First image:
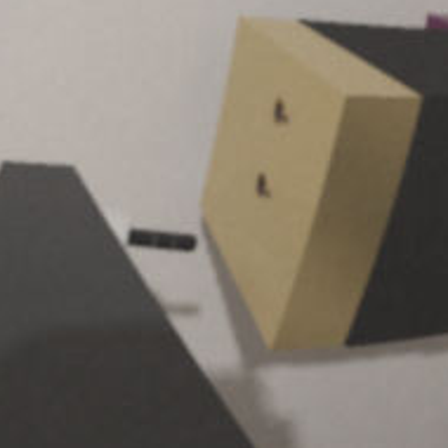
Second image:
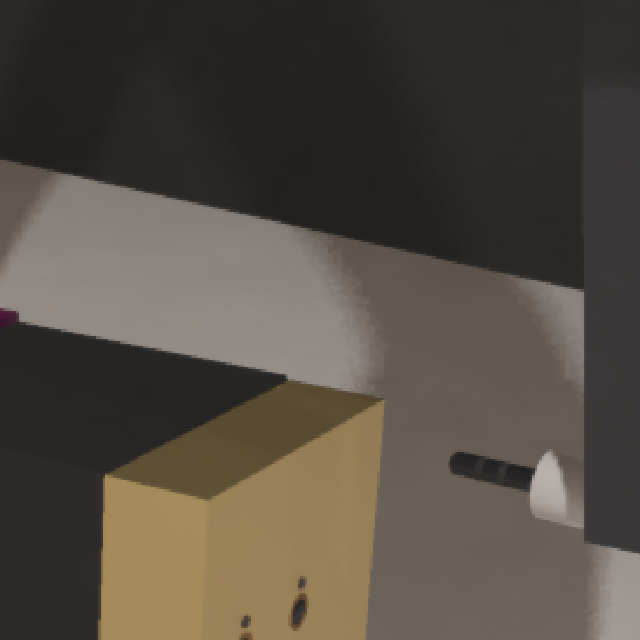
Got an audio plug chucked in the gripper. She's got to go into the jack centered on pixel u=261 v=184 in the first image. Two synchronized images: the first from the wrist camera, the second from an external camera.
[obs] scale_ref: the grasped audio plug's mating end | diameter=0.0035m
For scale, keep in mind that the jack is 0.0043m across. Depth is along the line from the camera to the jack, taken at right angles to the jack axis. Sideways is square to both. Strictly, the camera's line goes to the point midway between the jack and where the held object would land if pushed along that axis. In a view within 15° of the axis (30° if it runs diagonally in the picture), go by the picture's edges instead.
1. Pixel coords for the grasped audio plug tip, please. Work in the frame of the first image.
(195, 243)
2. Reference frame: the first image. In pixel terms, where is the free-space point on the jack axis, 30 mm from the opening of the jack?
(133, 178)
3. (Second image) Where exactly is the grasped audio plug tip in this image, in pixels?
(453, 462)
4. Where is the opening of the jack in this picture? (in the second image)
(298, 611)
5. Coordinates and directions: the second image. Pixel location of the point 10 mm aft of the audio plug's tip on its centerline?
(518, 477)
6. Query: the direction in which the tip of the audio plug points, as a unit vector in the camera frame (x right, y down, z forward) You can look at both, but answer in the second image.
[-0.74, -0.21, 0.64]
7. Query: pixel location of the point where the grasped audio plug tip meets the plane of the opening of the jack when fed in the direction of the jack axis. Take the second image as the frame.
(305, 430)
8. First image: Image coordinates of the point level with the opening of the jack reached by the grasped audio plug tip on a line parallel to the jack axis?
(312, 243)
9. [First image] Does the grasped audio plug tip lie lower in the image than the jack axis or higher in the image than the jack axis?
lower
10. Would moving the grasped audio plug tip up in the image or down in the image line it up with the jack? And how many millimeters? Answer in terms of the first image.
13 mm up
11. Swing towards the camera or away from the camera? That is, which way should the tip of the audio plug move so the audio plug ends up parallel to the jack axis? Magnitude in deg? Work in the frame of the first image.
2° towards
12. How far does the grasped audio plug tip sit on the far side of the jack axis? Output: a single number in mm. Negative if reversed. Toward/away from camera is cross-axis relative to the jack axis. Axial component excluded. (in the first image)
-28
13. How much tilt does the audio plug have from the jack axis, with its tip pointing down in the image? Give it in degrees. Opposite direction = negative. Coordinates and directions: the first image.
3
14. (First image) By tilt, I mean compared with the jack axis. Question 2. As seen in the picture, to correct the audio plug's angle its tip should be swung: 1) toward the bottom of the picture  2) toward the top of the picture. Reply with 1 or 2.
2
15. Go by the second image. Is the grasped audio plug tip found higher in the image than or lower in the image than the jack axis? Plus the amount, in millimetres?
28 mm higher
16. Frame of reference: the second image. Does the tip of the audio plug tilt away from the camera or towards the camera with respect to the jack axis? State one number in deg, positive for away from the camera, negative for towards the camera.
4
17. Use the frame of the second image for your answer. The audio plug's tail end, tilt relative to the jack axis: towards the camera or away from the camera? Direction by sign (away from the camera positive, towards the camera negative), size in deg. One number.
-4
